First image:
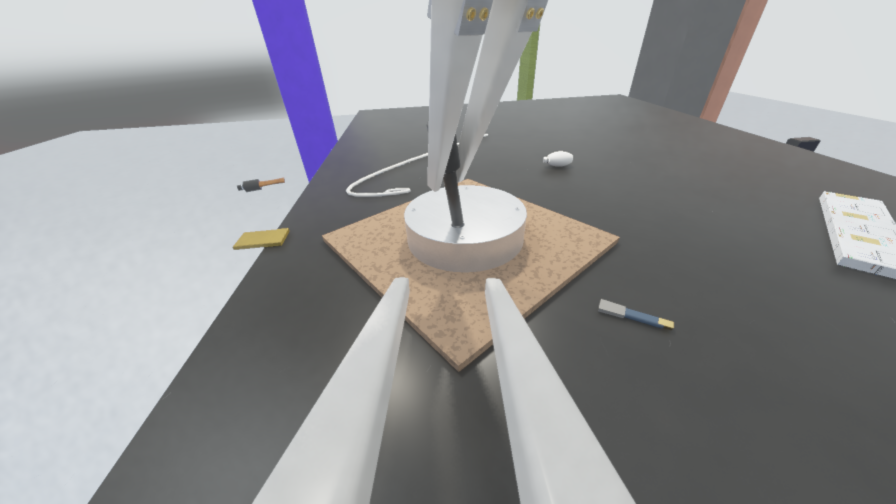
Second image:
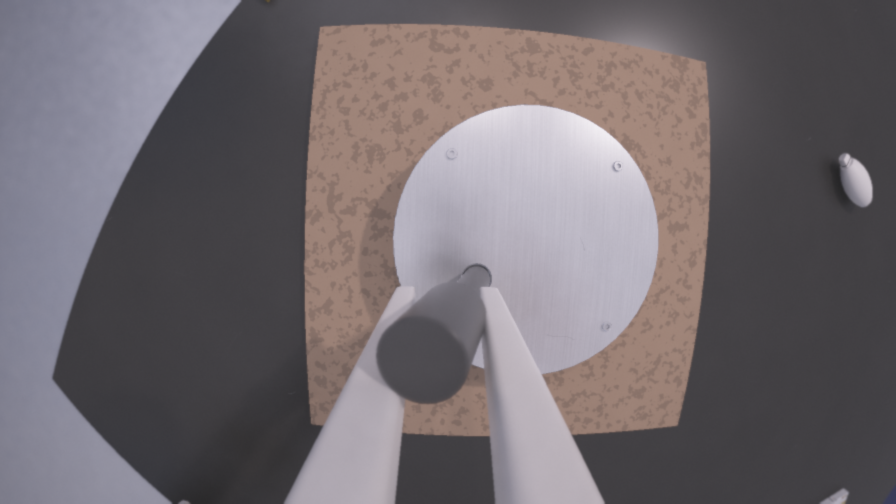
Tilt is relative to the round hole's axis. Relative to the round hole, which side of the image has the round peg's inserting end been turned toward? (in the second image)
Right

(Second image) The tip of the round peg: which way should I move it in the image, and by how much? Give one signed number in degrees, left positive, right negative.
11.0°

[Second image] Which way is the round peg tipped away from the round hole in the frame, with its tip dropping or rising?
rising

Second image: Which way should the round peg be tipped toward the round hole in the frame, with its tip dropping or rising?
dropping

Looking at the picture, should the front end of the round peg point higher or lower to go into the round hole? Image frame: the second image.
lower
